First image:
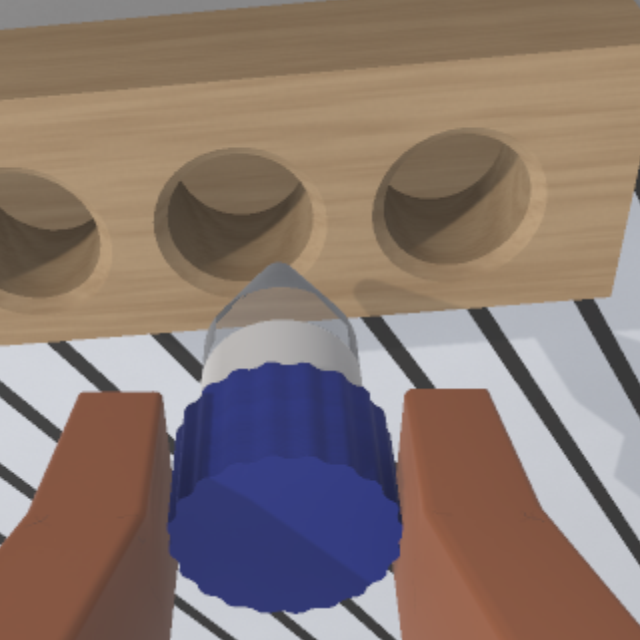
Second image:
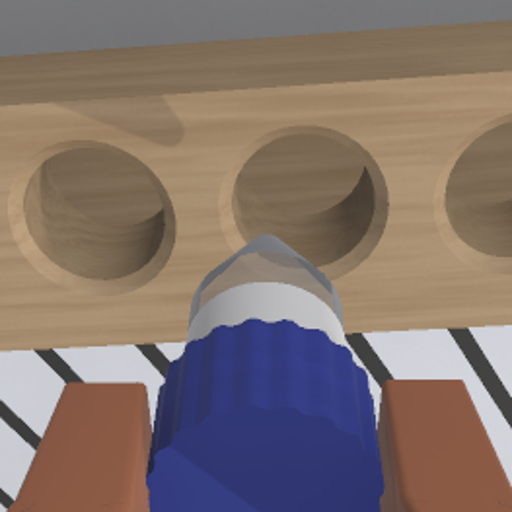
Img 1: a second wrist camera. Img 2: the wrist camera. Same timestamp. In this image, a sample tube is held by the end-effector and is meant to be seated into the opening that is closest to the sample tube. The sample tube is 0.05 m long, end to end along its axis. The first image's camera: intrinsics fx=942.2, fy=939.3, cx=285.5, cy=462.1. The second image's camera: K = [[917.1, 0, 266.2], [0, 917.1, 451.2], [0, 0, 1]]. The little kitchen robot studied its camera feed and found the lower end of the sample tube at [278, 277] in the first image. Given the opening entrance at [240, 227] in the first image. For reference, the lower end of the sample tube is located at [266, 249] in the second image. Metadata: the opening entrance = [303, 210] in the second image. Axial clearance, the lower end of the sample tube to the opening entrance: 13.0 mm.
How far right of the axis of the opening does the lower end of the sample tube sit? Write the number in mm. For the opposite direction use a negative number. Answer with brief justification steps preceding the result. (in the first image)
Leading end at [278, 277], opening at [240, 227]
Gap along the axis ≈ 13.0 mm
Pushed straight in, it lands at [276, 227]
Its miss has a component of 35.4 px right
Scale that way ≈ 6.67 px/mm
Offset = 35.4 / 6.67 = 5.3 mm
So: 5.3
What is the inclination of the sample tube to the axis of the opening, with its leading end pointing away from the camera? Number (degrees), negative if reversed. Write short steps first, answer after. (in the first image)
If it were straight, the sample tube would be seen about 35° from end-on
It's seen about 32° from end-on
Its tail end leans 35 - 32 = 3° toward the camera, so its leading end points away from the camera
So: 3
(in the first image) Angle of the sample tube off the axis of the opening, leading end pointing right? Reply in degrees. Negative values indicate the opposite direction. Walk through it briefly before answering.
Leading end at [278, 277]
30 mm back along its center line: [282, 416]
If it were straight, that would be at [286, 424]
The difference has a component of 4.0 px left
At about 8.48 px/mm, that's 4.0 / 8.48 = 0.5 mm
Its tail end leans asin(0.5 / 30) = 1° that way, so its leading end points right
So: 1
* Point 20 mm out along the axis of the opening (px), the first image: [241, 308]
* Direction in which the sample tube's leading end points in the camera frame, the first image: [-0.02, -0.69, 0.72]
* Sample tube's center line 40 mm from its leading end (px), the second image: [265, 435]
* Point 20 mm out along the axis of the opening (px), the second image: [304, 273]
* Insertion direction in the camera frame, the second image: [0.02, -0.64, 0.77]
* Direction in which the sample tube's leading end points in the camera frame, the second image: [0.00, -0.67, 0.74]
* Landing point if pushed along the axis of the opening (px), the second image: [268, 210]
